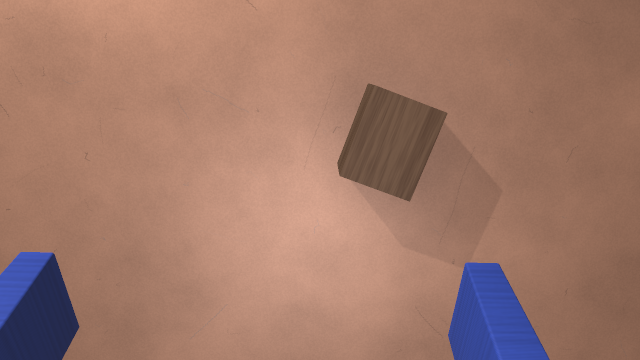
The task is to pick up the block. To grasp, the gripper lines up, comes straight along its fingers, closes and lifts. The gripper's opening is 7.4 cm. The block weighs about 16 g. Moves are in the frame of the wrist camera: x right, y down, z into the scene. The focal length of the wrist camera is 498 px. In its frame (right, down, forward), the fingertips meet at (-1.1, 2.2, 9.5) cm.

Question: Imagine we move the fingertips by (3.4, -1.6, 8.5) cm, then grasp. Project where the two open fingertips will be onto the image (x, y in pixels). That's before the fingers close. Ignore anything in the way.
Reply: (282, 195) and (487, 201)

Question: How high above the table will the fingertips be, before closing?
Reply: 3.5 cm

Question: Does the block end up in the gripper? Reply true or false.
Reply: false

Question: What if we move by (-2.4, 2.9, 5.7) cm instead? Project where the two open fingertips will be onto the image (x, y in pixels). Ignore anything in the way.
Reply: (84, 345) and (326, 350)

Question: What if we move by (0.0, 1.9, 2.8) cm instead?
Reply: (125, 344) and (424, 350)

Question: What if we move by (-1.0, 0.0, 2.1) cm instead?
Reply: (70, 271) and (386, 279)

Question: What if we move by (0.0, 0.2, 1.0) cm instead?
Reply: (91, 293) and (442, 301)

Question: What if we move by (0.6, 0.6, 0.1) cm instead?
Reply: (104, 323) and (486, 332)

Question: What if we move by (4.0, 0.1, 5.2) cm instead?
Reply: (294, 256) and (544, 262)
